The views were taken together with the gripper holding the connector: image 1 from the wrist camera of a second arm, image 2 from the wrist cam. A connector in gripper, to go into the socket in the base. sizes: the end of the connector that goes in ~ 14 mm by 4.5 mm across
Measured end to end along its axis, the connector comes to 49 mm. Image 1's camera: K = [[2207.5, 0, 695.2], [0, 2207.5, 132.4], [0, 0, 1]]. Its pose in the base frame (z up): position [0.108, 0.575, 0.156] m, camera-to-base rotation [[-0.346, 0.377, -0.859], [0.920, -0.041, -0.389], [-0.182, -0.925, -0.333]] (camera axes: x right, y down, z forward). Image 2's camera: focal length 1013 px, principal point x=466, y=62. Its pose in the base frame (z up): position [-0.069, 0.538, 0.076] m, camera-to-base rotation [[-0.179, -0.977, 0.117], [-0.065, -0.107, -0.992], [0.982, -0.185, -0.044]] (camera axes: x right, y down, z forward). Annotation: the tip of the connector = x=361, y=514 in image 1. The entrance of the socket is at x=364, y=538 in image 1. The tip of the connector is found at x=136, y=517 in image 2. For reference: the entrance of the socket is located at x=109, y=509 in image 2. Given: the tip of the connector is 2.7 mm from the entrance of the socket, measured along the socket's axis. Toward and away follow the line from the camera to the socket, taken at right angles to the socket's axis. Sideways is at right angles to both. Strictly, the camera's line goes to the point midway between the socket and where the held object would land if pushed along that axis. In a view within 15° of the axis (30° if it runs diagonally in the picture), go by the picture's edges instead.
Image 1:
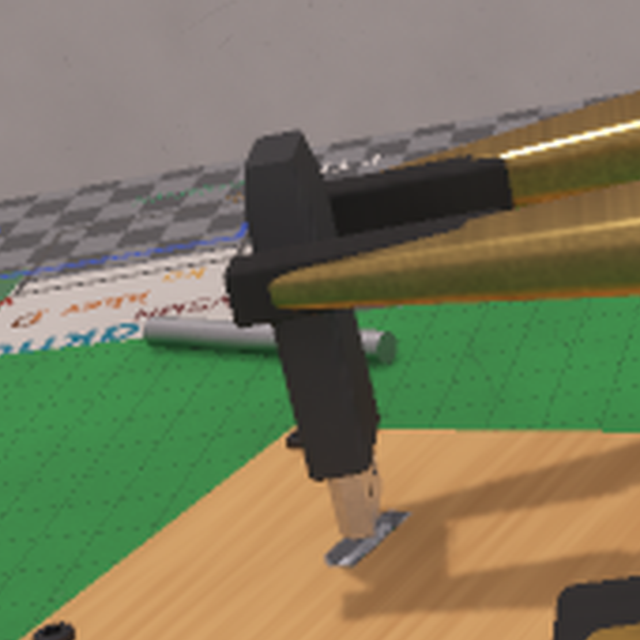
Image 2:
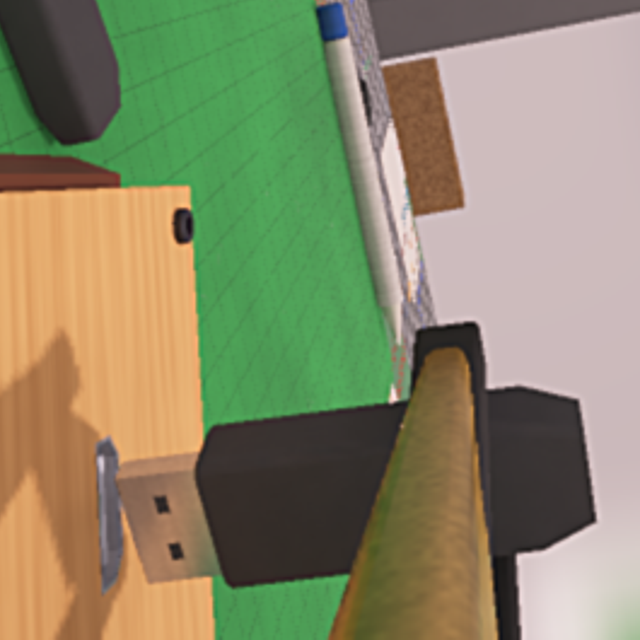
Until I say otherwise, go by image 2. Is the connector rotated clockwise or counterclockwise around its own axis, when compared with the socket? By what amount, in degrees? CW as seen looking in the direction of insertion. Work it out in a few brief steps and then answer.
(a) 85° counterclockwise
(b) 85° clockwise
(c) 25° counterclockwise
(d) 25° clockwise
Across its leading end, its midline runs from x=119, y=464 to x=152, y=568
Matched to the socket, that would run from x=129, y=450 to x=142, y=585
So it's rolled about 25° counterclockwise
Answer: c
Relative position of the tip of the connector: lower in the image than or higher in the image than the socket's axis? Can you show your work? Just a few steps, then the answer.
Leading end at x=136, y=517, socket at x=109, y=509
Gap along the axis ≈ 2.7 mm
Pushed straight in, it lands at x=112, y=519
Its miss has a component of 9.3 px down in the image
Scale that way ≈ 10.16 px/mm
Offset = 9.3 / 10.16 = 0.9 mm
Answer: Lower
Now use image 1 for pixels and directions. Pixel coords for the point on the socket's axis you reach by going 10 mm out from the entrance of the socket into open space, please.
x=349, y=464
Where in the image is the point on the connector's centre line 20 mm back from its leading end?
x=326, y=369
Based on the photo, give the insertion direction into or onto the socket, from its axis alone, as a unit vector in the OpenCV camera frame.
[0.15, 0.96, 0.25]
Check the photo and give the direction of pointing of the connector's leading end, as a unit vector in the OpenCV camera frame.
[0.17, 0.94, 0.30]
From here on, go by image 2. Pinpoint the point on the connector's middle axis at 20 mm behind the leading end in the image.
x=318, y=494
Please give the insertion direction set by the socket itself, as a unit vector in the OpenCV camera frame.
[-0.99, 0.09, 0.06]
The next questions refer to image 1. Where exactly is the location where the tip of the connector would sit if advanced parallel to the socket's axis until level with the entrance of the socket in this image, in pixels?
x=365, y=534
